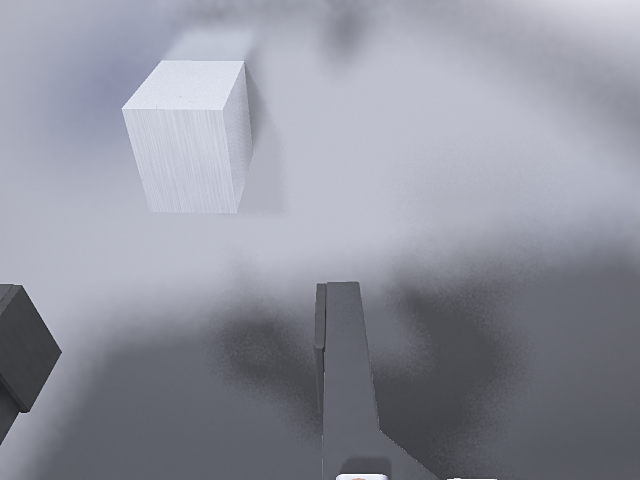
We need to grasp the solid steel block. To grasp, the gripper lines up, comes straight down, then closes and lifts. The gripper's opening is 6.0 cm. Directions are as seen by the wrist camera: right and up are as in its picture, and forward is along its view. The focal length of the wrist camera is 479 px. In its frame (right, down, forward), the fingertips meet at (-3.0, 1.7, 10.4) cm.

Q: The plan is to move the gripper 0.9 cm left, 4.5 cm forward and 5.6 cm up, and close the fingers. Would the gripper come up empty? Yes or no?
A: No
